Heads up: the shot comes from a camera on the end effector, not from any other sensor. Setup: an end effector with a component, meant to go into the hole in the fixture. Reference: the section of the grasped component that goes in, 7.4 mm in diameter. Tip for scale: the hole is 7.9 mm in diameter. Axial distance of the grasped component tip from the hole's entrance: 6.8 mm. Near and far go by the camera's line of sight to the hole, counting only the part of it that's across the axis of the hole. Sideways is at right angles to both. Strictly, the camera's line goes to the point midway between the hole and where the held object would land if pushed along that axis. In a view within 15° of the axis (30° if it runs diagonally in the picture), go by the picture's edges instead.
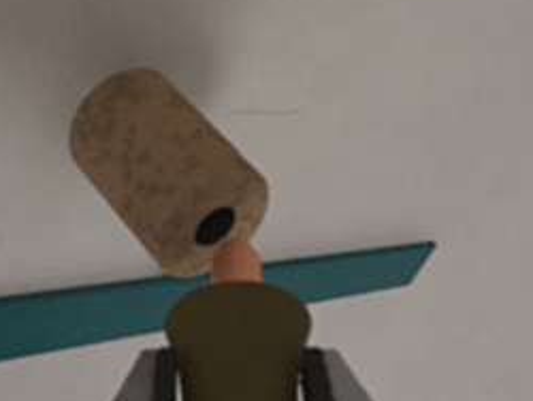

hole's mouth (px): x=215, y=226
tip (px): x=235, y=250
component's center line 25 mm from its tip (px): x=239, y=389
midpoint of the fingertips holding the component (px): x=239, y=363
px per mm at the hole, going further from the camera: 3.6
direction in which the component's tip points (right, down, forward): [0.00, -0.82, 0.57]
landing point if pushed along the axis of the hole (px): x=210, y=221
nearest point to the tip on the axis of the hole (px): x=240, y=254
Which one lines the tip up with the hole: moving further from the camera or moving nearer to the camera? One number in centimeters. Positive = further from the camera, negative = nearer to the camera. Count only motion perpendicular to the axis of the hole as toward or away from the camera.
0.2
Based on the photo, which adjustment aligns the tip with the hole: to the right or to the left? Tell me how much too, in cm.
0.0 cm
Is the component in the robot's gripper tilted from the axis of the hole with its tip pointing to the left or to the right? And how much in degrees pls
right, 28.5°
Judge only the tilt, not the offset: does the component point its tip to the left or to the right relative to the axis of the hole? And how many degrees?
right, 28.5°
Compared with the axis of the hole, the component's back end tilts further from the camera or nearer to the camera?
nearer
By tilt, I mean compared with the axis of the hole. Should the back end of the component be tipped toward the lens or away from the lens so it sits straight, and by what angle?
Away from the lens, 19.0°
